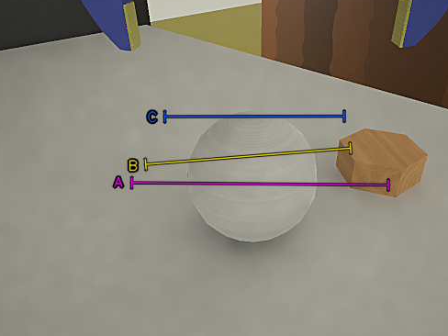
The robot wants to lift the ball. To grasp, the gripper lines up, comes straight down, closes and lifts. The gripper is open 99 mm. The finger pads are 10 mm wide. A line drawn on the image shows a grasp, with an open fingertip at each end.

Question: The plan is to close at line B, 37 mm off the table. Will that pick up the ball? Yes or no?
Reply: Yes
